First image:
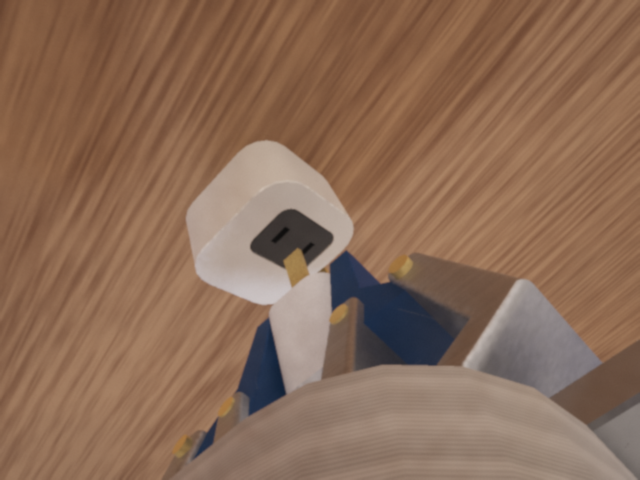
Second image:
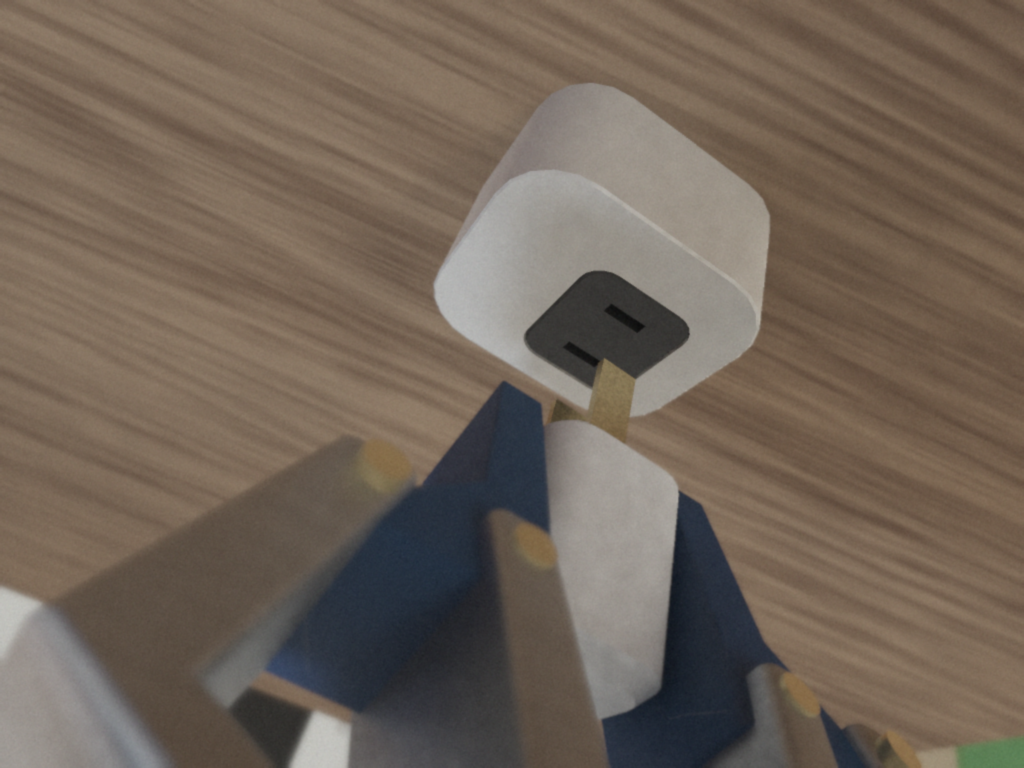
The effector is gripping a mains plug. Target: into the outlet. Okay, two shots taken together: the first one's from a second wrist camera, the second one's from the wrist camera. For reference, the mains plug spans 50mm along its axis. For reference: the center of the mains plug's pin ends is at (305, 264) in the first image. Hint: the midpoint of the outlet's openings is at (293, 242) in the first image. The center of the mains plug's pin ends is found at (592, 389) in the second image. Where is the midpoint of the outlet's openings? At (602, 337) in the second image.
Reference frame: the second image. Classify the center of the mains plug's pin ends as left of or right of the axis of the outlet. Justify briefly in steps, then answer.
Tip at (592, 389), outlet at (602, 337)
Gap along the axis ≈ 11.4 mm
Pushed straight in, it lands at (606, 339)
Its miss has a component of 4.7 px right
Scale that way ≈ 5.86 px/mm
Offset = 4.7 / 5.86 = 0.8 mm
=> Right

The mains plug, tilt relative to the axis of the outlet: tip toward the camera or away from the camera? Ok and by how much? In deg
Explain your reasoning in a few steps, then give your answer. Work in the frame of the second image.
Tip at (592, 389)
20 mm back along its center line: (571, 486)
If it were straight, that would be at (563, 493)
The difference has a component of 7.5 px toward the camera
At about 3.54 px/mm, that's 7.5 / 3.54 = 2.1 mm
Its tail end leans asin(2.1 / 20) = 6° that way, so its tip points away from the camera
=> Away, 6°

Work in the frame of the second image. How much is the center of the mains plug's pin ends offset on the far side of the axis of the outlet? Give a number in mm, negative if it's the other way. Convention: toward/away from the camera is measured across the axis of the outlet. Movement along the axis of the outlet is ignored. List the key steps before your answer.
The second image: tip at (592, 389), outlet at (602, 337)
The first image: tip at (305, 264), outlet at (293, 242)
Let g be the gap along the axis, d the offset away from the second image's camera, and s the offset to the right in the second image
s ≈ 0.8 mm
In the second image it looks 8.6 mm out along the axis: 0.73 g + 0.68 d = 8.6
In the first image it looks 0.7 mm across the axis (right is positive): 0.78 d + 0.62 s = 0.7
Solving: g = 11.5 mm, d = 0.3 mm
=> +0.3
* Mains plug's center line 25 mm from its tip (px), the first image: (326, 321)
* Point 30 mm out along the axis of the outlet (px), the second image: (560, 482)
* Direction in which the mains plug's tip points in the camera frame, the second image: [0.23, -0.69, 0.68]
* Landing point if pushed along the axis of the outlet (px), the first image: (295, 241)
